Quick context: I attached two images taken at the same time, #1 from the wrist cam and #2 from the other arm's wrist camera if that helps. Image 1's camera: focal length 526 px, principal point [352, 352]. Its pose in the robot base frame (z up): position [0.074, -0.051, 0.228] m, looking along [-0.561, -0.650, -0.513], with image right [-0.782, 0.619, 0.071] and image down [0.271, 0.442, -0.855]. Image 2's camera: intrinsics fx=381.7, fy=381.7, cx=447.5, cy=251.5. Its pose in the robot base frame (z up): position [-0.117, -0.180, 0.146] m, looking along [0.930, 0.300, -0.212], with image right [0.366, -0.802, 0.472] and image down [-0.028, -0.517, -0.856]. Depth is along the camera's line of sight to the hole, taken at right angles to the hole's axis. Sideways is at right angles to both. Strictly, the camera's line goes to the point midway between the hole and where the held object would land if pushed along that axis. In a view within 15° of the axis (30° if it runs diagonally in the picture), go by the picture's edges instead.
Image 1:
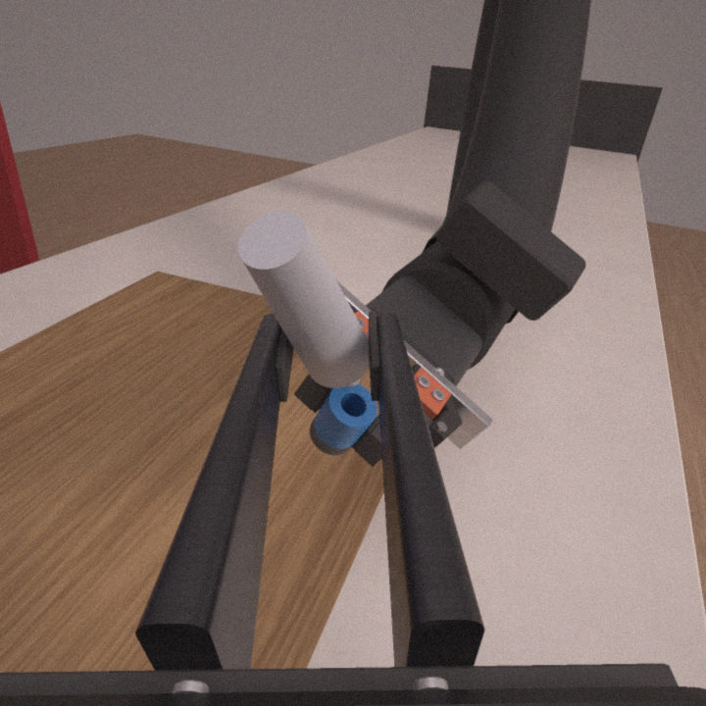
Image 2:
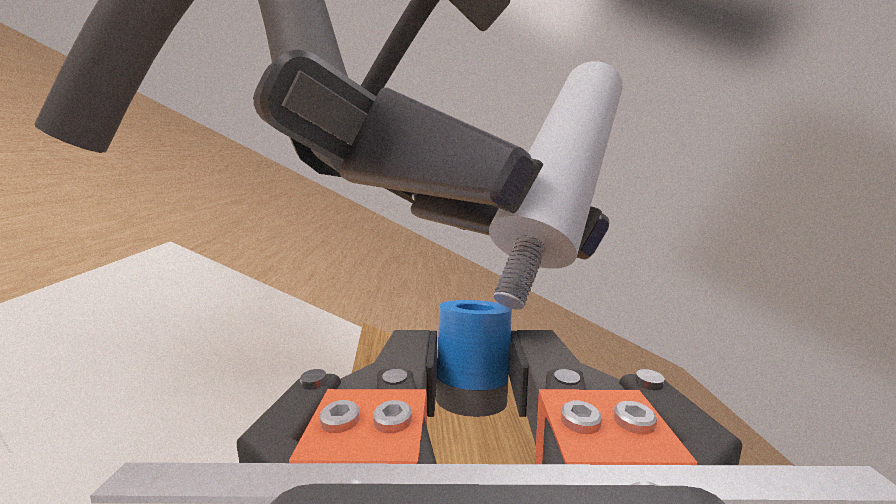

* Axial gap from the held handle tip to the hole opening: 2.5 mm
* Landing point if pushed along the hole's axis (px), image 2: [507, 312]
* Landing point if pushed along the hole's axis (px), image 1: [348, 381]
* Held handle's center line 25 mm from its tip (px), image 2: [541, 218]
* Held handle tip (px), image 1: [350, 377]
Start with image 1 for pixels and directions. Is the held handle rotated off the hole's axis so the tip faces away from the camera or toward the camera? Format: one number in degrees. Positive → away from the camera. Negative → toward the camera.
26
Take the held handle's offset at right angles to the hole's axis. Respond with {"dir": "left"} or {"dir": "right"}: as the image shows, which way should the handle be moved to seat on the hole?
{"dir": "right"}
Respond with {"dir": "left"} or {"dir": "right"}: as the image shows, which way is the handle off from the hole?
{"dir": "left"}
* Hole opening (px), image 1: [353, 404]
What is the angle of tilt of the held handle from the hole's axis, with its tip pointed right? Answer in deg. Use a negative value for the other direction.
25
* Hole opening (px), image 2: [475, 306]
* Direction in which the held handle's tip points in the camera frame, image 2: [-0.41, 0.82, -0.39]
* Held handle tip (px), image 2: [507, 302]
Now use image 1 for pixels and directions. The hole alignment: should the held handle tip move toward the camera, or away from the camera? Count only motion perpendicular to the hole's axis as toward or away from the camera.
Toward
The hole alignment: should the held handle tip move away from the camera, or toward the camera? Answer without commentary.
Toward
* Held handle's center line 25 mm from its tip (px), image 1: [332, 344]
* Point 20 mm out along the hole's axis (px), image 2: [479, 226]
